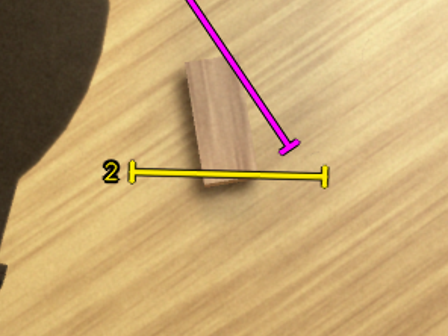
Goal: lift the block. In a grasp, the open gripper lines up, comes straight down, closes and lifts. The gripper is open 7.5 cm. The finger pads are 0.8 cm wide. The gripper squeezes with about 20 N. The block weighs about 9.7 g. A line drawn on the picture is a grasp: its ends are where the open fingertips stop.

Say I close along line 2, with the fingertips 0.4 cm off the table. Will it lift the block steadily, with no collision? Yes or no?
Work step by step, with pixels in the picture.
Open fingertips: (132, 171) and (324, 176)
Way in: clear.
The fingers overlap it by 1.3 cm from their tips.
Width at the pads: 2.1 cm
Once gripped, the pads press on it about 5° from head-on.
Weight: about 9.7 g
Center of mass: (221, 121), 2.1 cm horizontally from the middle of where it's gripped
The pads can hold that.
Answer: Yes
